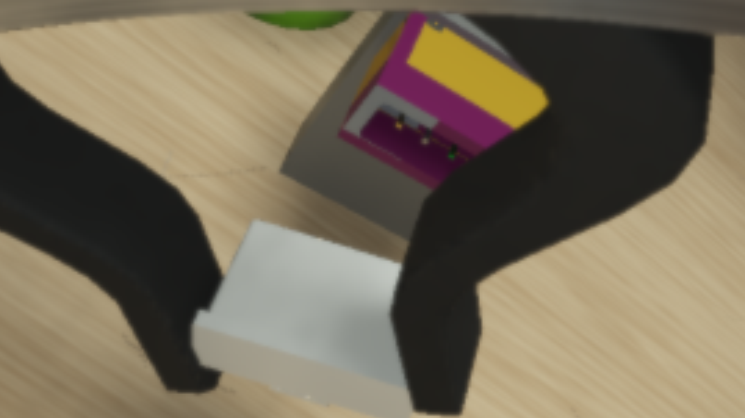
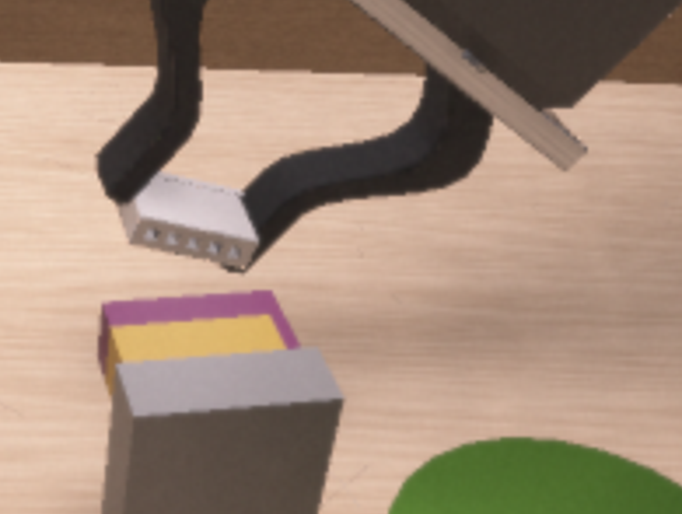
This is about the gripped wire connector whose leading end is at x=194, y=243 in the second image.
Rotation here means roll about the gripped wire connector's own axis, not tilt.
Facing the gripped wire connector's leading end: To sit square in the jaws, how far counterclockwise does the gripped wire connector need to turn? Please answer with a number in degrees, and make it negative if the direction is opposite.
-19.8
